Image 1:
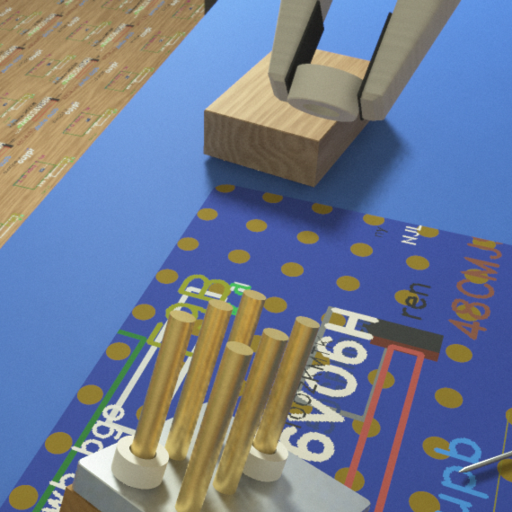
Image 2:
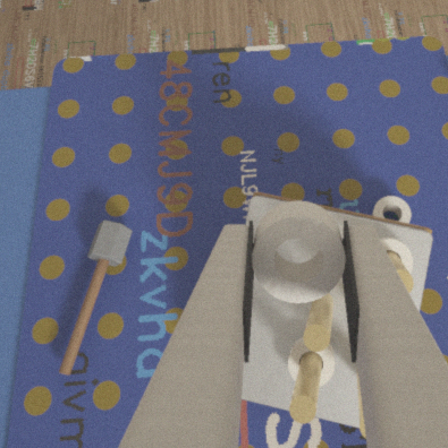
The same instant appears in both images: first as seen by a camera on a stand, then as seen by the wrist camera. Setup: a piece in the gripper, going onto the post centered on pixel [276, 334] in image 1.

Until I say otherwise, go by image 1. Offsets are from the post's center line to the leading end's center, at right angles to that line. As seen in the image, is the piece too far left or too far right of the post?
Too far left

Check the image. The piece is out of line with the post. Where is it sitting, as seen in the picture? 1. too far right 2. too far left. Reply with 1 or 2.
2

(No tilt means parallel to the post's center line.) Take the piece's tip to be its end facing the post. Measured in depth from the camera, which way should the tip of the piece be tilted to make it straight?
Away from the camera

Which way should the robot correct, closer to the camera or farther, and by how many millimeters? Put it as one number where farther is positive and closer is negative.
+38.7 mm

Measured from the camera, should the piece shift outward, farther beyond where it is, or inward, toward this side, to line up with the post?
Outward

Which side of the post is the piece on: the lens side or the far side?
the lens side
